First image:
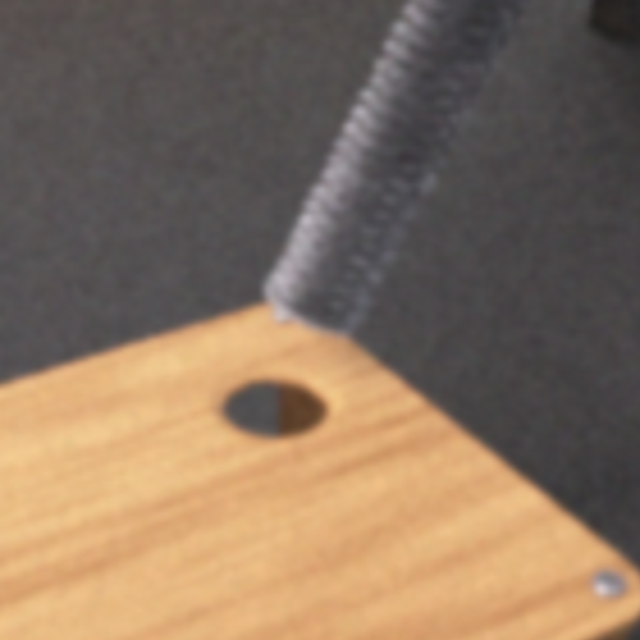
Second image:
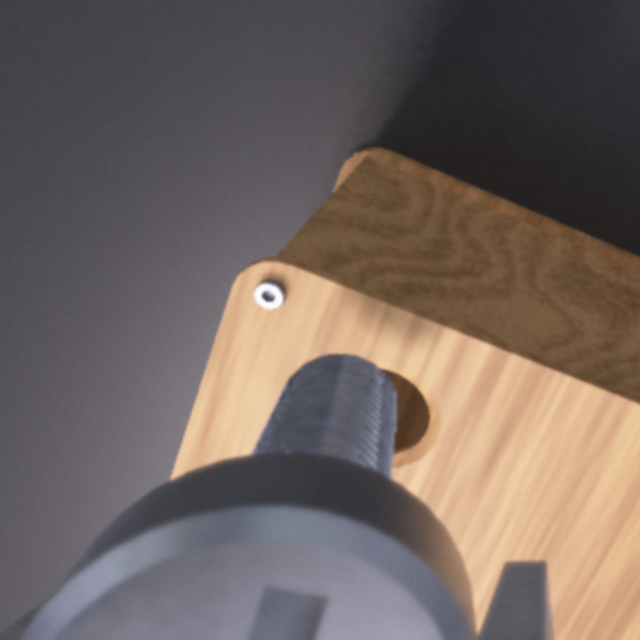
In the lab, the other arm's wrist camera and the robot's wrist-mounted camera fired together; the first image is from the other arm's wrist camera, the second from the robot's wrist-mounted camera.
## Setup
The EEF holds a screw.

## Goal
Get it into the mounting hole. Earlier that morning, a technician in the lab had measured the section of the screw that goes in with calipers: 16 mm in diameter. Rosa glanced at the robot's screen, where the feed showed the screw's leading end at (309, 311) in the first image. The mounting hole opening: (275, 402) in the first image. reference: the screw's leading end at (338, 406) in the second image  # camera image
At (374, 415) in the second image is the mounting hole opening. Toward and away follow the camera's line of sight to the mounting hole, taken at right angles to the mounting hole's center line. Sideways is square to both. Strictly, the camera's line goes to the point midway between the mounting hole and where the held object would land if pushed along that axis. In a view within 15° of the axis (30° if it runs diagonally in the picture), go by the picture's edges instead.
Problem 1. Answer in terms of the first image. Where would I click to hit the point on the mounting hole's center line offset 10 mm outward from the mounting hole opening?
(276, 347)

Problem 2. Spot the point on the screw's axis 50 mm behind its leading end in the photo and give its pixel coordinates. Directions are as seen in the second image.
(296, 559)

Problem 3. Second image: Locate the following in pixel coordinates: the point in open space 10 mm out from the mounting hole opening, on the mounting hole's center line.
(353, 456)

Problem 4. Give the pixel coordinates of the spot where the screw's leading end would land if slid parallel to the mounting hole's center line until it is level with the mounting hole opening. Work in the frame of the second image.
(364, 362)

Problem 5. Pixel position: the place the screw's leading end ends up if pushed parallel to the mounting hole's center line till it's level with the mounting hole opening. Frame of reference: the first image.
(307, 372)

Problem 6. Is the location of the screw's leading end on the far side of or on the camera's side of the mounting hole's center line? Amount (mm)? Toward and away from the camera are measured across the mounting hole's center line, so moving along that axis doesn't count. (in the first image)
far side, 9 mm

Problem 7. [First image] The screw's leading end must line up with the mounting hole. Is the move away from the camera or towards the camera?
towards

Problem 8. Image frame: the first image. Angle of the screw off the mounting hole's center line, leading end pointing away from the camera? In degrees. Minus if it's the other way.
-7

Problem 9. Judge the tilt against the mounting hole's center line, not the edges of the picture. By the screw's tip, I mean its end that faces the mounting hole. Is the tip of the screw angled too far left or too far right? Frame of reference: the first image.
Too far left

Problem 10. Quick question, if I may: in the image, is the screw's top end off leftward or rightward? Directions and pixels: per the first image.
It is off 24° rightward.

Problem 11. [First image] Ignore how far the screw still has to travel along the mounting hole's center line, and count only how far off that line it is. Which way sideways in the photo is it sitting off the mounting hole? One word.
right

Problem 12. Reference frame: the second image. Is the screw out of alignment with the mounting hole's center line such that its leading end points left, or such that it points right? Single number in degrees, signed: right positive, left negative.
-5

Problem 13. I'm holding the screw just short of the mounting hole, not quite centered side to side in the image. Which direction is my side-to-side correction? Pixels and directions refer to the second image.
Rightward.

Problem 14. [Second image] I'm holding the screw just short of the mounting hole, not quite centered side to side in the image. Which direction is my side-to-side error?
Leftward.
